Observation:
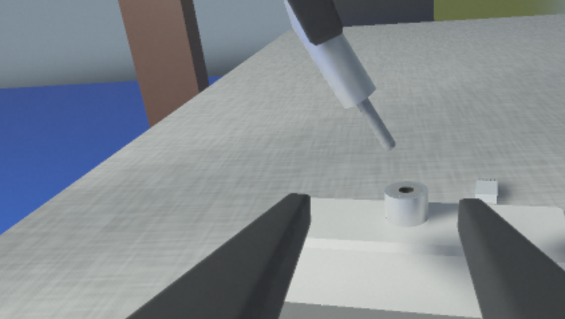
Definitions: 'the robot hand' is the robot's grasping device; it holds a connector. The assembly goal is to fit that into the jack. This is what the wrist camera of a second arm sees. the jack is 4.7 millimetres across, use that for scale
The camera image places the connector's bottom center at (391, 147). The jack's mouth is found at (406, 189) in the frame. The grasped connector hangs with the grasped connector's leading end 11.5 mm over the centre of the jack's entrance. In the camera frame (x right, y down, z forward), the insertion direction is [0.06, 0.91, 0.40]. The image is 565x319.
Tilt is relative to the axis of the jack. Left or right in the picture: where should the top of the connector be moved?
Right
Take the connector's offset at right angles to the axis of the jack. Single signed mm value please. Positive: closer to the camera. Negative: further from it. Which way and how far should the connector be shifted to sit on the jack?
5.8
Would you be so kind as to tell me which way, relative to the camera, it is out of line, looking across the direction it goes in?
Away from the camera
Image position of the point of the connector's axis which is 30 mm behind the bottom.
(337, 61)
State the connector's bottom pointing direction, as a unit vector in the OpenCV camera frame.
[0.51, 0.78, 0.36]
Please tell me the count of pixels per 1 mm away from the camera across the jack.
1.4
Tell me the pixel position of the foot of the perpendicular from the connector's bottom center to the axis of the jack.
(404, 154)
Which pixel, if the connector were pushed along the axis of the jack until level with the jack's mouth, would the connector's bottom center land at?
(392, 182)
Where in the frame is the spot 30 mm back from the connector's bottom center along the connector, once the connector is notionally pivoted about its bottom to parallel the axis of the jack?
(386, 46)
